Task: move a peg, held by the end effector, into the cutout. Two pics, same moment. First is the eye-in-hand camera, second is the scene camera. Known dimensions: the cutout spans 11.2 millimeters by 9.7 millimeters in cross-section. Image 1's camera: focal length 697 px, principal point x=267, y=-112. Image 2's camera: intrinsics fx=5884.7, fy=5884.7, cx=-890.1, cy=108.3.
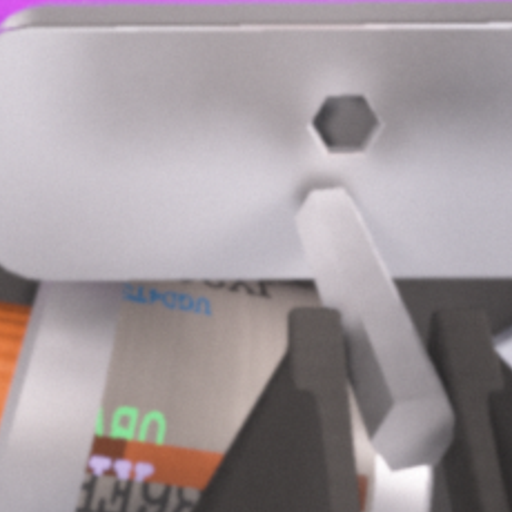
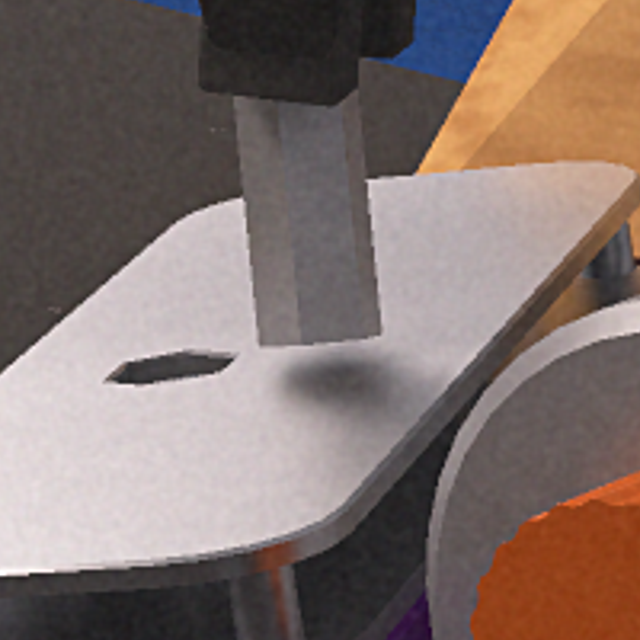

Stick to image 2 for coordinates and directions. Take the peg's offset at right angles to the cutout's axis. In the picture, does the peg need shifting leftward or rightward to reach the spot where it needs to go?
It needs shifting leftward.
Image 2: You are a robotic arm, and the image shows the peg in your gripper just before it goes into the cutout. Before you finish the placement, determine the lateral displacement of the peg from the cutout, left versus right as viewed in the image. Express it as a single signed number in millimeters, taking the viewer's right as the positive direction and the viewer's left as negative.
+12.5 mm
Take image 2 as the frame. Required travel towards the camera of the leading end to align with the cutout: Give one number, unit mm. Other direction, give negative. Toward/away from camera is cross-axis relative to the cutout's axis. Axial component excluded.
-7.1
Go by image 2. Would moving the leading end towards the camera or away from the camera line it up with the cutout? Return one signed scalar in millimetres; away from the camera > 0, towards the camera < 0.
7.1
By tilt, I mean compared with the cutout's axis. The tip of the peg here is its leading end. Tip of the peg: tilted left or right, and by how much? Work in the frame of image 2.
Left by 4°
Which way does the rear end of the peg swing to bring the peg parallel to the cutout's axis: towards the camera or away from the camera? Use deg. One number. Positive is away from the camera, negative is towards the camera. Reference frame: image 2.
-10
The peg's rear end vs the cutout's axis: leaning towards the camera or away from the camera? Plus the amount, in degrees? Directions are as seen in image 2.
10° away
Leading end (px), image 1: x=326, y=215
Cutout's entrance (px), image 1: x=345, y=126
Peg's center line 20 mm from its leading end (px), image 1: x=367, y=316
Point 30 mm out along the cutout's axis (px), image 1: x=375, y=267
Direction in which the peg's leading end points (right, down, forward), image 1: [-0.18, -0.20, 0.96]
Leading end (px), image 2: x=320, y=340
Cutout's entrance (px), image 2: x=171, y=367
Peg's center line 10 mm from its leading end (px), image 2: x=308, y=221
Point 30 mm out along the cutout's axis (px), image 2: x=113, y=23
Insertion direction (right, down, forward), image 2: [0.19, 0.97, 0.15]
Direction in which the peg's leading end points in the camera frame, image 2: [0.10, 0.99, 0.00]
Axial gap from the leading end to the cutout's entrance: 2.0 mm
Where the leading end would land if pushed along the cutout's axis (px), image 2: x=324, y=364
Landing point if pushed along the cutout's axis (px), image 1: x=325, y=206
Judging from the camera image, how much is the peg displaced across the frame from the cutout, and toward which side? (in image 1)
5.2 mm toward the left
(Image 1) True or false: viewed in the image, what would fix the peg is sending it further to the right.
True
